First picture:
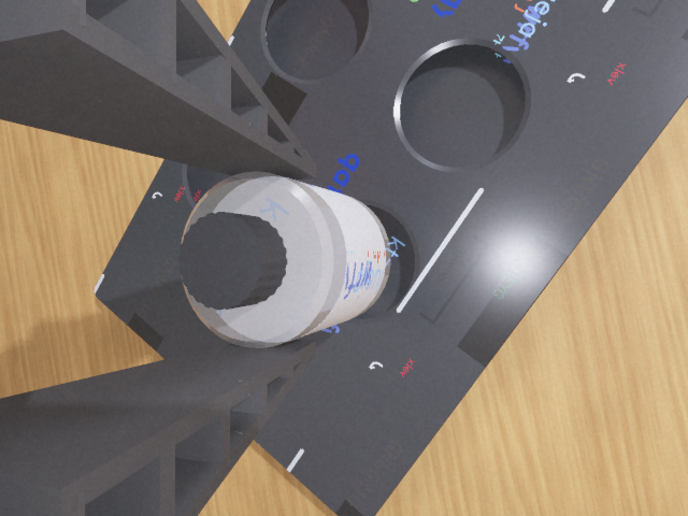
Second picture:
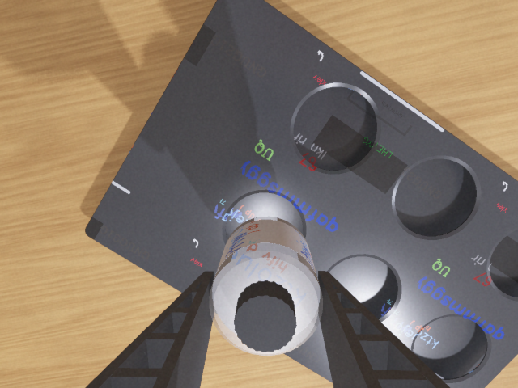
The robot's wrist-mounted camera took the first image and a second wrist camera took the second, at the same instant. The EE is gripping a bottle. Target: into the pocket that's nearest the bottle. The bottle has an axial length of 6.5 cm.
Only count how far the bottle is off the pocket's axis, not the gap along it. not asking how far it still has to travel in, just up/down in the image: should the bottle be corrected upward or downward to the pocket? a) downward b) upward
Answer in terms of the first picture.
a
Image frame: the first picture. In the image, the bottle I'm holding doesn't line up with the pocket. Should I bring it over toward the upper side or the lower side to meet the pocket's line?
lower
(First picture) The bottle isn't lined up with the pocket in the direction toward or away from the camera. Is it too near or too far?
Too near
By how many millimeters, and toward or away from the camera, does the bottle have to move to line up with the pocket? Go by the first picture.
1.4 mm away from the camera.
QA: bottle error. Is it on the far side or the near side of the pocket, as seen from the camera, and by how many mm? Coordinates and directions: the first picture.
Near side, 1.4 mm
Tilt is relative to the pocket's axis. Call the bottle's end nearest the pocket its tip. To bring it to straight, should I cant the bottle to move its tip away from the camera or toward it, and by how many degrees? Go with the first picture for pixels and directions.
Tip away from the camera, 2°
